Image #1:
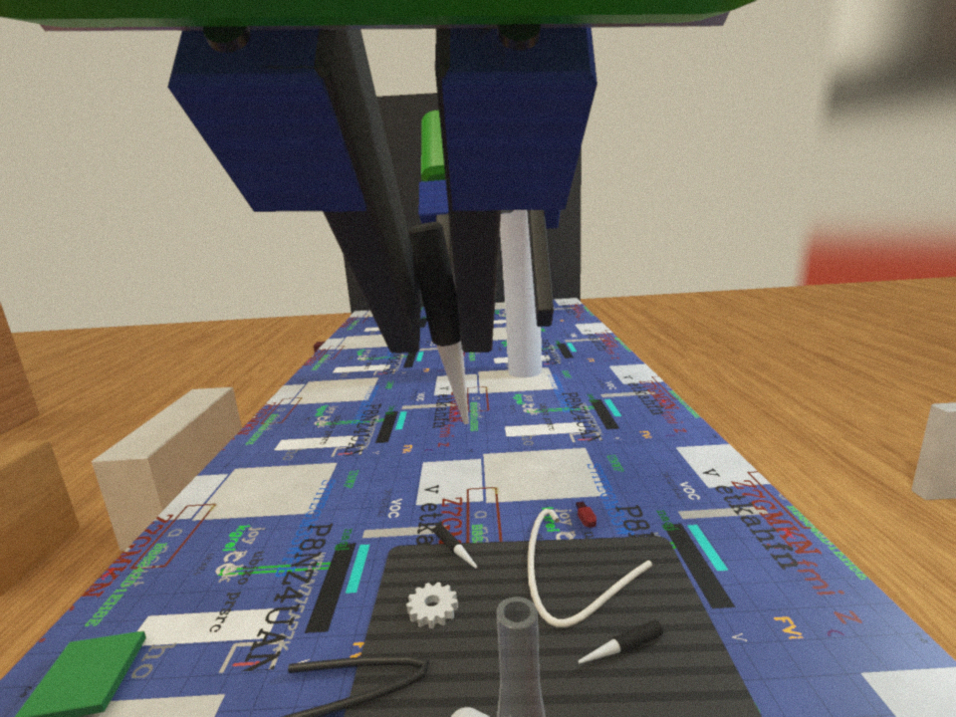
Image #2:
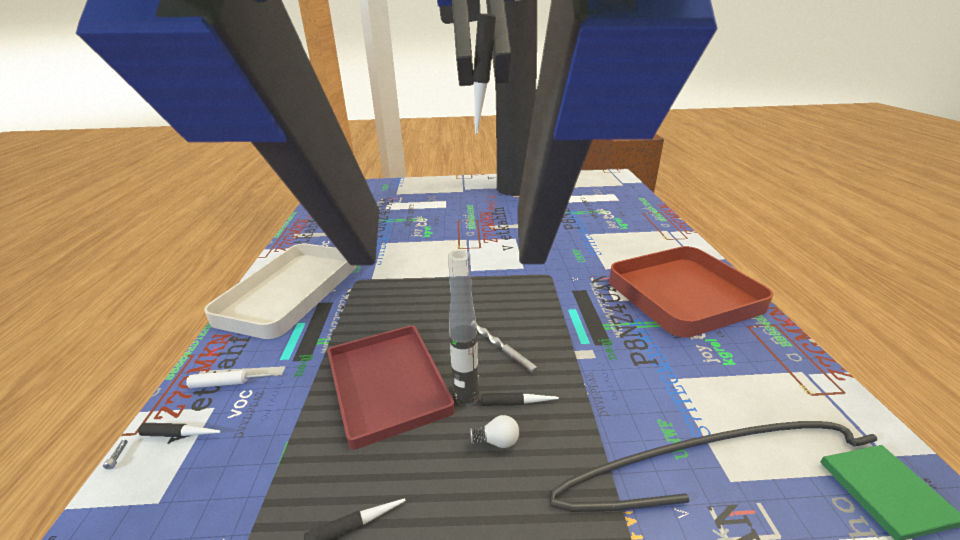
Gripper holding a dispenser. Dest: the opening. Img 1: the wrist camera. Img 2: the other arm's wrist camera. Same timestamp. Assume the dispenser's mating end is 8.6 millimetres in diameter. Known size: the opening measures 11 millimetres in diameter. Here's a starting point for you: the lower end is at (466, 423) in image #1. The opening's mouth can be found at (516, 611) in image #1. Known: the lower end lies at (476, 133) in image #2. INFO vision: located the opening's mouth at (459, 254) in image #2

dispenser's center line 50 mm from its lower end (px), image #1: (436, 284)
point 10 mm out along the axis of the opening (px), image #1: (516, 591)
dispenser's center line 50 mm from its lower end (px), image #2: (483, 48)
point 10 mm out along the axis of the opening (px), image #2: (458, 242)
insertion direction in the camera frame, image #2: [0.02, 0.86, 0.51]
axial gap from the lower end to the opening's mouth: 87 mm
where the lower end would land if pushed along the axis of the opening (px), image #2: (479, 250)
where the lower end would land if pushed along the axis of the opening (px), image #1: (480, 622)

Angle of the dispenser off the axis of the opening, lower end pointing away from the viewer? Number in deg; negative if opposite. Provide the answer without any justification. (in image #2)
-4

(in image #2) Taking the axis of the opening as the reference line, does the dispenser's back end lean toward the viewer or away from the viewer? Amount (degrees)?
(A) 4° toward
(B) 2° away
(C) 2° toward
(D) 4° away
D

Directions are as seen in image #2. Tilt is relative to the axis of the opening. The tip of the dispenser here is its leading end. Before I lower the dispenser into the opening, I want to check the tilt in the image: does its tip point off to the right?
No

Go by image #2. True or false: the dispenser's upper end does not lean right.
false

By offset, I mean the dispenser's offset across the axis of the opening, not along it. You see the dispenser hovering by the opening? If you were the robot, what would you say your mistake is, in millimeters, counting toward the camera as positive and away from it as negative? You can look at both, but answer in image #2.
-5 mm

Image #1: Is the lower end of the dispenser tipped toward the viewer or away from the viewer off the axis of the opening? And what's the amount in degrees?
away, 4°

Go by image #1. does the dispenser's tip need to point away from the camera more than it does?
no
